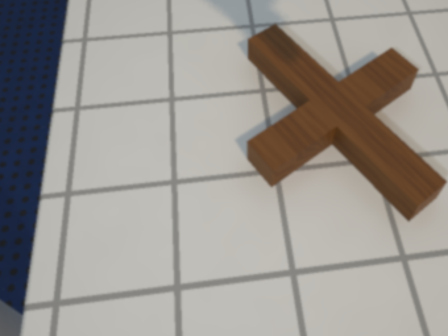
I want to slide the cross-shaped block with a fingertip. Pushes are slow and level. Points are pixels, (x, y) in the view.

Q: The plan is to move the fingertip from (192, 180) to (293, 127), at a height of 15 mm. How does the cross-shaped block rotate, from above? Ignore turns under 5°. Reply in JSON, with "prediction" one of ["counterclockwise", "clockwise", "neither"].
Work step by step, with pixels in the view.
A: In the view, it goes mostly right.
The center of mass is at (335, 112). Projected to the push's height, it's at (336, 108).
The push's line passes through the center of mass.
Pushing right, through the center of mass, slides it with almost no turn.
Answer: {"prediction": "neither"}
